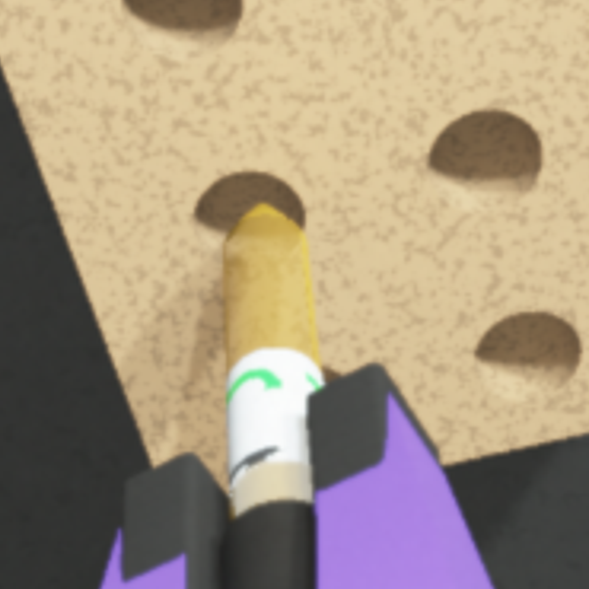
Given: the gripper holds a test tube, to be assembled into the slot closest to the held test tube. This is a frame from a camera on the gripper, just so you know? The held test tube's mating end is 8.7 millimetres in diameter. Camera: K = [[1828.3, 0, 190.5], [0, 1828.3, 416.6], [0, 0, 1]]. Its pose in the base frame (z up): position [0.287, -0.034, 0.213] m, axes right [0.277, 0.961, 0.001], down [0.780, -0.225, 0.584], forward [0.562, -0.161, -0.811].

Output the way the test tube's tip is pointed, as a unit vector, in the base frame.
[0.00, 0.00, -1.00]

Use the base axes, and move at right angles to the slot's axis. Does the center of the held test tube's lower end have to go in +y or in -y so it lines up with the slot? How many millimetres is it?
-y, 1.6 mm

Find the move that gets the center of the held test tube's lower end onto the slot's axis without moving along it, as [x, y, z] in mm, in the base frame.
[0.6, -1.6, 0.0]

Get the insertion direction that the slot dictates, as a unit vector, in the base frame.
[0.00, 0.00, -1.00]

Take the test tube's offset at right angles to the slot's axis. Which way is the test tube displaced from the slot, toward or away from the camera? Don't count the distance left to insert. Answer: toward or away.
toward

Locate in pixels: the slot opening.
(249, 220)

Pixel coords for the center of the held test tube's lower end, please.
(262, 213)

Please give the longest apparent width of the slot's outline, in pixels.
113 px

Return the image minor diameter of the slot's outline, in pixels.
98 px

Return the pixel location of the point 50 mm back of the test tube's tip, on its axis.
(282, 511)

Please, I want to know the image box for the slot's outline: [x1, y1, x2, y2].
[193, 170, 305, 269]

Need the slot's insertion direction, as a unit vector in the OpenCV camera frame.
[0.00, -0.58, 0.81]

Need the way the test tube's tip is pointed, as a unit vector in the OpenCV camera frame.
[0.00, -0.58, 0.81]

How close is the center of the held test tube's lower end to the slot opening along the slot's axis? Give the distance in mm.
0.1 mm

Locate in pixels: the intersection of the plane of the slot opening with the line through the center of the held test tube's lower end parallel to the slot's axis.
(262, 212)
